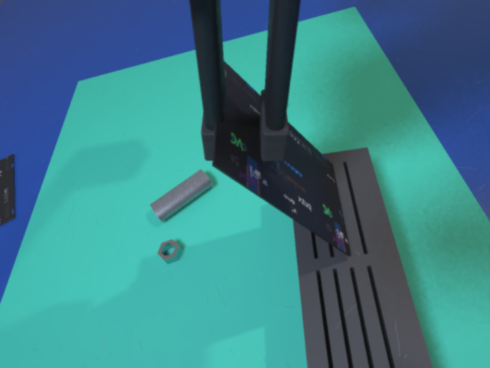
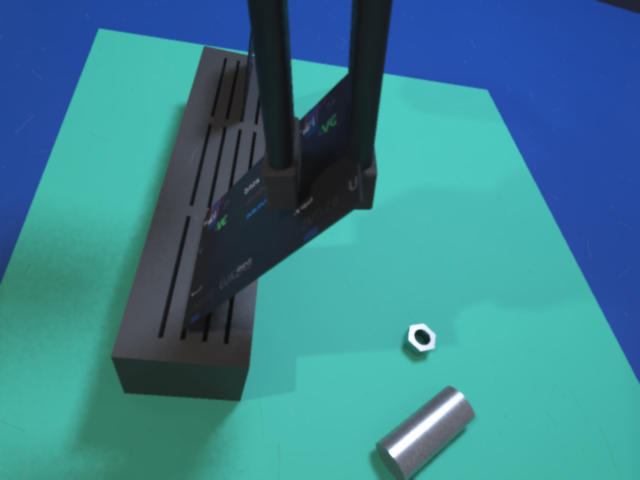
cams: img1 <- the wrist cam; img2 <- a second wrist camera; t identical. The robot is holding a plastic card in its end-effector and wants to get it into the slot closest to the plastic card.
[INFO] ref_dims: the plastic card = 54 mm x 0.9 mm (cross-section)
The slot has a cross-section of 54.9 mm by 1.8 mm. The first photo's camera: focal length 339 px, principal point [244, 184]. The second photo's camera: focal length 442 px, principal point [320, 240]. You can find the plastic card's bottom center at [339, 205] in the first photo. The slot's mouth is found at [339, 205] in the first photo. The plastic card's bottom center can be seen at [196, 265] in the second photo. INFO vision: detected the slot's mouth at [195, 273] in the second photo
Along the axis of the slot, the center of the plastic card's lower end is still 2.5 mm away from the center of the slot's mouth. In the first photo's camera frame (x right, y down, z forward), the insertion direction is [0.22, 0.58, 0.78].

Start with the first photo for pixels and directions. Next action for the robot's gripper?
Swing the plastic card's top 27.9° to the right and 5.3° further from the camera, pivoting on its bottom. Move the plastic card 1.9 mm further from the camera. Then guide it straight in.
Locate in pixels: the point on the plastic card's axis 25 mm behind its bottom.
[312, 183]
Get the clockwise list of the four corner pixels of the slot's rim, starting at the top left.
[329, 164], [332, 164], [351, 254], [346, 254]
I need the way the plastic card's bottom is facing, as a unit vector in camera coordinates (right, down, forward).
[0.66, 0.44, 0.61]
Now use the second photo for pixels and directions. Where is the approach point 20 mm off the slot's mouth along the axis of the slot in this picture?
[196, 242]
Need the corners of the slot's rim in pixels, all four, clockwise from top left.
[204, 219], [208, 219], [185, 338], [180, 338]
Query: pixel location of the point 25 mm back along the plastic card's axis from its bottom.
[232, 234]
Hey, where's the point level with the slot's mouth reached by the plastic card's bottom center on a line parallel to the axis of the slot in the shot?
[196, 269]
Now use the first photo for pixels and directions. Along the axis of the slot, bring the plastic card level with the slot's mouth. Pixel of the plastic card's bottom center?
[339, 208]
